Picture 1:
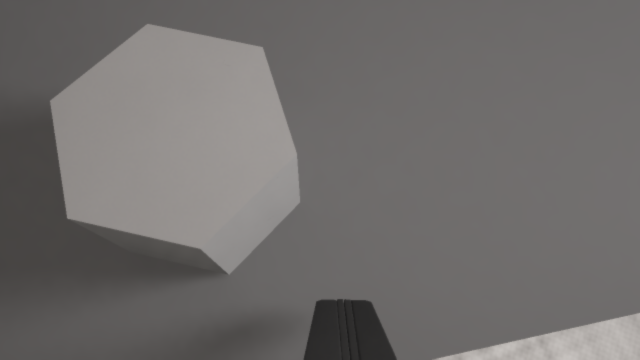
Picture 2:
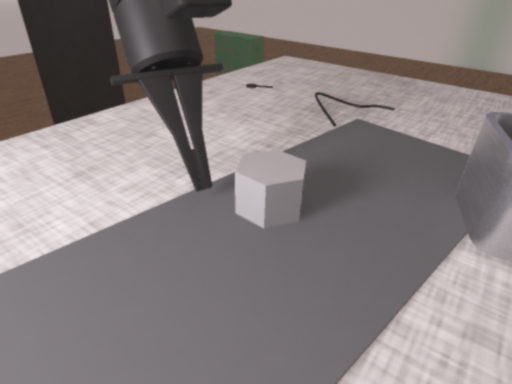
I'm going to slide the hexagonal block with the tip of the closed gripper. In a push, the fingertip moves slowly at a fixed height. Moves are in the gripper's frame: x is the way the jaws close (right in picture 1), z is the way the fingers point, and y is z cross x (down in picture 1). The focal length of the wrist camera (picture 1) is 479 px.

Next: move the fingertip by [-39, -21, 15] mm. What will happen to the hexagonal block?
It slides, and turns clockwise by about 15° (seen from above).

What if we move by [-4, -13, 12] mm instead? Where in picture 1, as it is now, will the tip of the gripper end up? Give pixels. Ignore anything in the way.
[331, 250]

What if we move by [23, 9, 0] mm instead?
[414, 333]
